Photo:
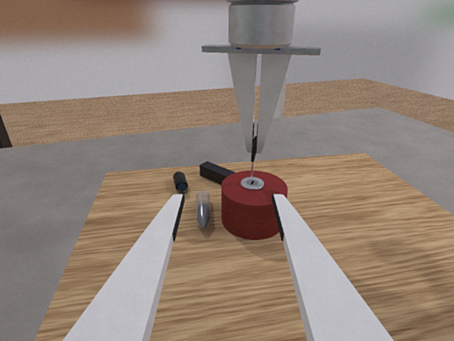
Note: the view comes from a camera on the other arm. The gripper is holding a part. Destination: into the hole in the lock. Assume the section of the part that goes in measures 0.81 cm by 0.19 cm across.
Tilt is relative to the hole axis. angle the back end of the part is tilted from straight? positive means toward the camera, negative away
+5°
